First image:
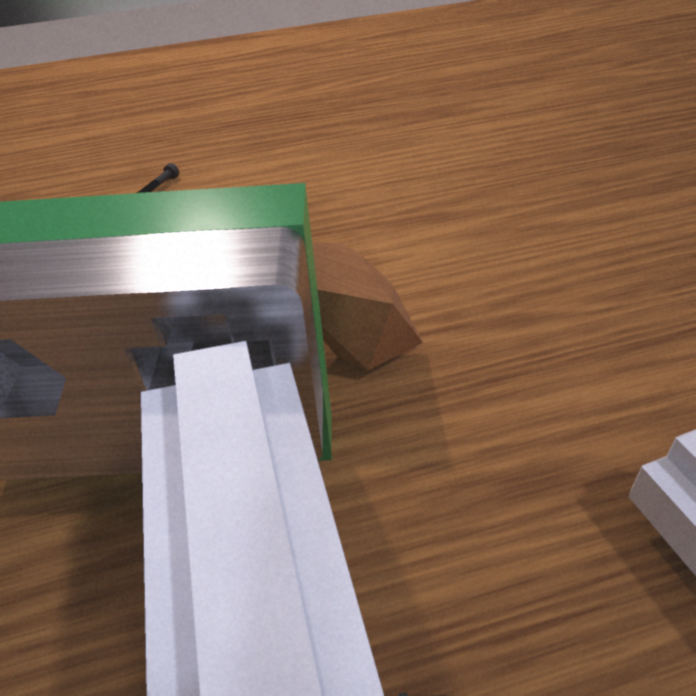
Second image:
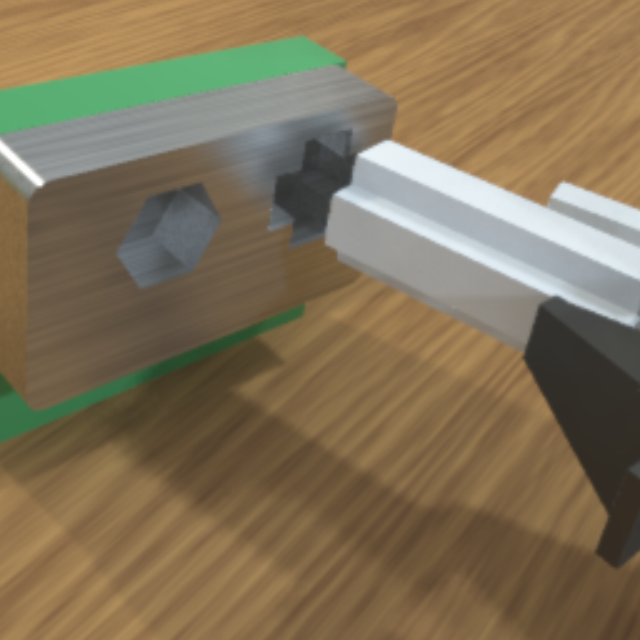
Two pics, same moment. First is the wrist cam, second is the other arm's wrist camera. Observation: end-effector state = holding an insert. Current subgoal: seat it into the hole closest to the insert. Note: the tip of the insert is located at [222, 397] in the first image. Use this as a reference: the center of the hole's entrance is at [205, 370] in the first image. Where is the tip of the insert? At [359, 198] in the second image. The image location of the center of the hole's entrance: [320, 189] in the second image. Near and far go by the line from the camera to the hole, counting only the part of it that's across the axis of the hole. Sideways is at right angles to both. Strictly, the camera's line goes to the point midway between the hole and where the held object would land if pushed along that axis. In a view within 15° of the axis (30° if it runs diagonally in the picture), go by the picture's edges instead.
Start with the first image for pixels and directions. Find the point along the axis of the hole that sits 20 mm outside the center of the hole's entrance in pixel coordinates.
[193, 429]
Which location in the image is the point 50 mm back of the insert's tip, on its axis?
[249, 579]
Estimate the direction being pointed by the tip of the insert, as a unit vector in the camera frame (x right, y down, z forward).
[-0.25, -0.64, 0.72]
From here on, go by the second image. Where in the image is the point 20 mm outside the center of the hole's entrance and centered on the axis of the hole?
[364, 220]
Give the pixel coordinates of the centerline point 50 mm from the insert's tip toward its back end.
[505, 266]
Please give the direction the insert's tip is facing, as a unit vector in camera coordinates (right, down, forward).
[-0.83, -0.38, 0.41]
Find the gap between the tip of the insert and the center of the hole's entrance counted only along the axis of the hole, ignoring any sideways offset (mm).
11.1 mm
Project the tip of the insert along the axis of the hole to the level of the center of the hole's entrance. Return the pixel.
[335, 182]
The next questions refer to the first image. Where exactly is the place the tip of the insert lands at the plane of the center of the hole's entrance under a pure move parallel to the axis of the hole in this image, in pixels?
[227, 366]
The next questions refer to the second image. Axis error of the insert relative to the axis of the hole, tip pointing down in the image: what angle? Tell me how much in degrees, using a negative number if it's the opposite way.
9
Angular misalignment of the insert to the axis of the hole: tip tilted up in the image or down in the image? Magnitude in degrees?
down, 9°
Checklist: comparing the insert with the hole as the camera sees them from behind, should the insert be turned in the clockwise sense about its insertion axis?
No
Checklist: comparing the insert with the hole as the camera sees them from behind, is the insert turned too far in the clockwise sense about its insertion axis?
Yes
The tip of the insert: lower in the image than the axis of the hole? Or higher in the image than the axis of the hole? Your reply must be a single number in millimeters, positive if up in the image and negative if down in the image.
4.4
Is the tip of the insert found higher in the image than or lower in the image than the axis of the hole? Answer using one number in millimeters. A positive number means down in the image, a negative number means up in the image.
-4.4
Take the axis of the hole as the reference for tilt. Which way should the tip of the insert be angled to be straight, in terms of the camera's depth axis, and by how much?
Away from the camera, 10°
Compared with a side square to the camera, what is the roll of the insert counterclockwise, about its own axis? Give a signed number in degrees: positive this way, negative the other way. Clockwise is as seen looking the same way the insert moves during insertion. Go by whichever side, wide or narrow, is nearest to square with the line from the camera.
30
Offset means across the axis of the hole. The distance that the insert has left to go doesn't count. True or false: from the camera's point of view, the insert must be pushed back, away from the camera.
False
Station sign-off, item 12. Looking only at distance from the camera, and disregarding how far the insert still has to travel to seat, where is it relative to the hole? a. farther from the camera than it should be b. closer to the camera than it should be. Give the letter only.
a
